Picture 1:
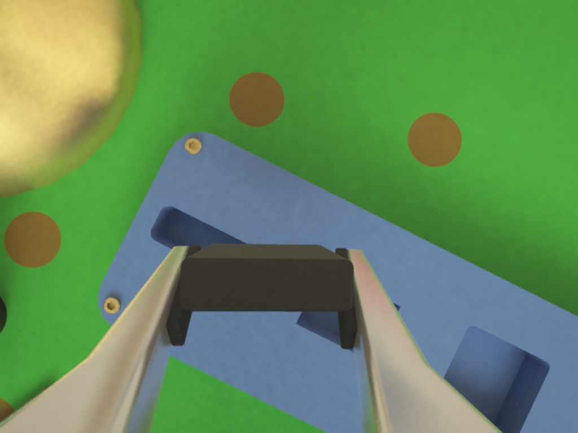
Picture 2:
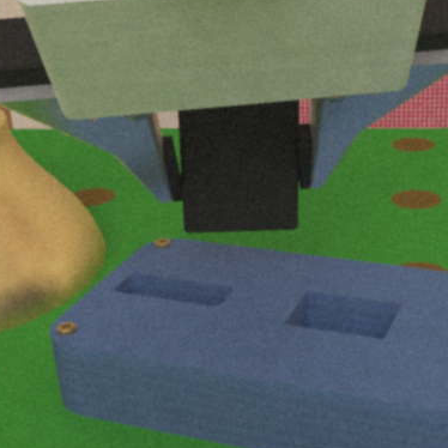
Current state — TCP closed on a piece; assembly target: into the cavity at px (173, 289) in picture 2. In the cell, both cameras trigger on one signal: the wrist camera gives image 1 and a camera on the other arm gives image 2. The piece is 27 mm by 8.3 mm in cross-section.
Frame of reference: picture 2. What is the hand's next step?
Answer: Swing the piece's back end 2 deg to the left, pivoting on its leading end. Roll it 25 deg clockwise, as seen from its back end. Move the piece 18 mm to the left and 3 mm further from the camera. Then push it straight in.
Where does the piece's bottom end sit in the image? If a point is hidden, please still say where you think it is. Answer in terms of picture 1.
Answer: (266,261)
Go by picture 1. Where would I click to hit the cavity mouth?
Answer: (204,243)
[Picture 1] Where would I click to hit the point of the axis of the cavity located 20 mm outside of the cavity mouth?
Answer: (187,248)
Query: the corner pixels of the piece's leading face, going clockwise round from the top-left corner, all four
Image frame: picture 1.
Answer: (210,245), (322,246), (321,277), (209,277)
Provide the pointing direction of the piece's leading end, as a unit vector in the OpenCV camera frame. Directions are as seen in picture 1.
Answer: [-0.07, 0.00, 1.00]
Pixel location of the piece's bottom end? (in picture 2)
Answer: (240,225)
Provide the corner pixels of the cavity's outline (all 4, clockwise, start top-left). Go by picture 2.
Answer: (111,291), (131,272), (235,287), (218,307)
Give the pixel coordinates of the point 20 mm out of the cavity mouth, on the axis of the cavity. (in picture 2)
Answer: (165,215)
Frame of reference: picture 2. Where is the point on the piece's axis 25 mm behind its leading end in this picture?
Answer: (238,124)
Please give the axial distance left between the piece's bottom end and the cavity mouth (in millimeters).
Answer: 17 mm
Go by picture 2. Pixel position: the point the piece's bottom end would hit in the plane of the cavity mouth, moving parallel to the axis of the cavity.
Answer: (244,289)
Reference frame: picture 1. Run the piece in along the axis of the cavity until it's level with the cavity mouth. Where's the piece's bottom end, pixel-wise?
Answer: (268,255)
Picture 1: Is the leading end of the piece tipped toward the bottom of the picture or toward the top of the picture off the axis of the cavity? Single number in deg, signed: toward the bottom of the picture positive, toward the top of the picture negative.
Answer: -1
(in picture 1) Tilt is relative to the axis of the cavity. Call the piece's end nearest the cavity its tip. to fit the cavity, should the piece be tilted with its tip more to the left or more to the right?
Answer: right
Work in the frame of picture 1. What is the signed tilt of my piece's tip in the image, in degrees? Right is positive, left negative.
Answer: -2°
